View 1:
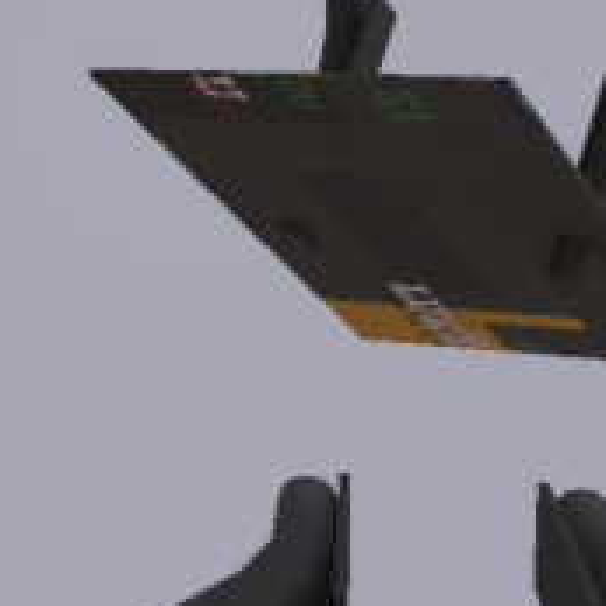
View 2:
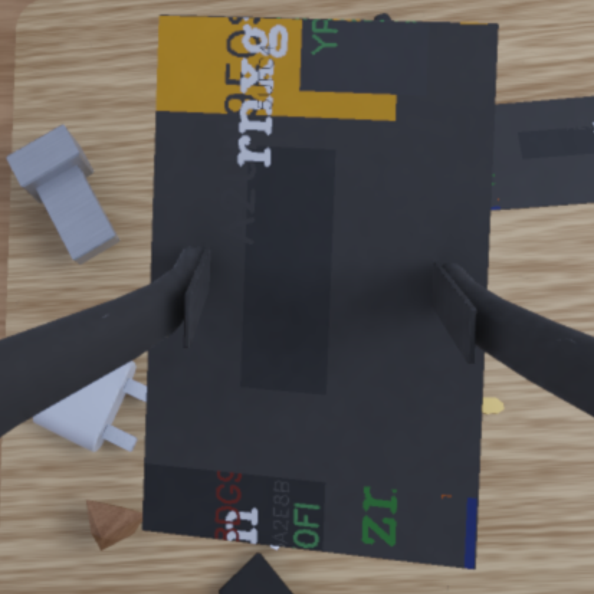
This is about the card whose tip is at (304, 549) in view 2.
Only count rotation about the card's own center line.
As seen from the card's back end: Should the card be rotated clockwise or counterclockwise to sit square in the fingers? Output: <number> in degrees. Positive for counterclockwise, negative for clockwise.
6
